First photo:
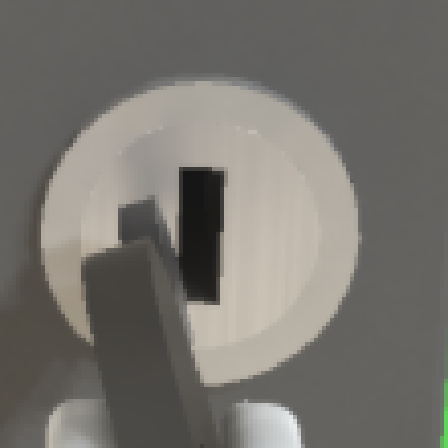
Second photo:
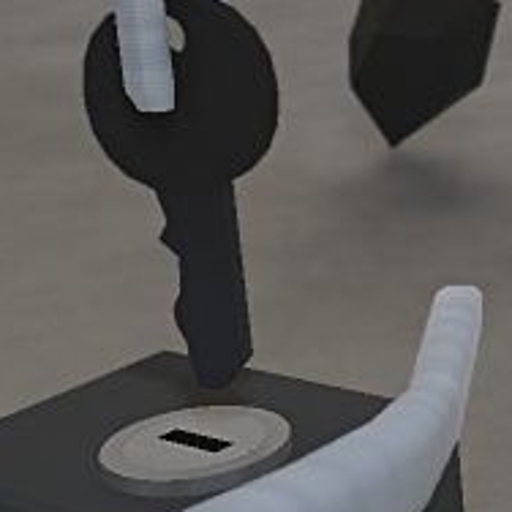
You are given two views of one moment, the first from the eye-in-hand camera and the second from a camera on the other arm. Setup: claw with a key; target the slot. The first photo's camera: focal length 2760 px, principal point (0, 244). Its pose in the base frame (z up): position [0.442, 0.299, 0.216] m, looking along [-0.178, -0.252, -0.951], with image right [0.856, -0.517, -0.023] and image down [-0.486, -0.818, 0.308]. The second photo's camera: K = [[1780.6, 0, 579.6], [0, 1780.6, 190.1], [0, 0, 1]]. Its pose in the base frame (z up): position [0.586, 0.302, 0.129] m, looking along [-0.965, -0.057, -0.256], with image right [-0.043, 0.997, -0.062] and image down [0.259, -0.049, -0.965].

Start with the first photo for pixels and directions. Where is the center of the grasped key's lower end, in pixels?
(154, 249)
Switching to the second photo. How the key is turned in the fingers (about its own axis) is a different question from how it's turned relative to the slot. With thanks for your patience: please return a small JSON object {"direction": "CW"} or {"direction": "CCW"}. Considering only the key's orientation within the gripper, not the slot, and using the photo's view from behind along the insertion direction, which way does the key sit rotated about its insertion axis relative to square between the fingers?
{"direction": "CCW"}
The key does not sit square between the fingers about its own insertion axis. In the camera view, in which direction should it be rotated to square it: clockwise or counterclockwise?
Clockwise
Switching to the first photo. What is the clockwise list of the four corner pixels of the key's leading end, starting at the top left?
(130, 236), (167, 225), (178, 263), (142, 274)
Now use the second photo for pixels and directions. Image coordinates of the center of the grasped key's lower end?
(215, 384)
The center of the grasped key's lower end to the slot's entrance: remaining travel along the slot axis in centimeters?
0.51 cm
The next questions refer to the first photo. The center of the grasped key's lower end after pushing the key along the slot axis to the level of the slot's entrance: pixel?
(151, 222)
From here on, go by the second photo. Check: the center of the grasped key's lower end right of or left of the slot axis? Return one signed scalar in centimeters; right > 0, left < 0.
+0.26
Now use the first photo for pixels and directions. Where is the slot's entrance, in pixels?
(199, 236)
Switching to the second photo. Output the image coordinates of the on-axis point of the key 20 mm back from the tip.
(192, 190)
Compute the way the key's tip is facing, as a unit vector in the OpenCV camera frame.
[0.06, 0.96, 0.26]
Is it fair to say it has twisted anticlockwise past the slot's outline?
Yes
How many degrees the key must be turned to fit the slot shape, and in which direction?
18° clockwise
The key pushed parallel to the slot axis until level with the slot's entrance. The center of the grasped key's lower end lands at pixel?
(221, 432)
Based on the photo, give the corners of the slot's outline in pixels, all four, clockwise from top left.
(156, 438), (176, 429), (235, 443), (215, 453)
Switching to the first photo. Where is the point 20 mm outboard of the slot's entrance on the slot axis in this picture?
(217, 354)
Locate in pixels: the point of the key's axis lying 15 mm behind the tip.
(163, 340)
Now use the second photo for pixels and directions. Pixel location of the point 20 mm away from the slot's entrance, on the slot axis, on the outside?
(171, 248)
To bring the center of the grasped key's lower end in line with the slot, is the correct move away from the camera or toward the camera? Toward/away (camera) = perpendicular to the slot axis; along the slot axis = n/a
toward
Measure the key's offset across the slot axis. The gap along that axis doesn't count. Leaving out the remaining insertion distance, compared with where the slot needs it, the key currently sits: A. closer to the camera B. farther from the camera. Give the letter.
B
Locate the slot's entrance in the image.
(195, 441)
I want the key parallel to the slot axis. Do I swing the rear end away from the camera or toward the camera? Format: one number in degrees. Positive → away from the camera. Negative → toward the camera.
0
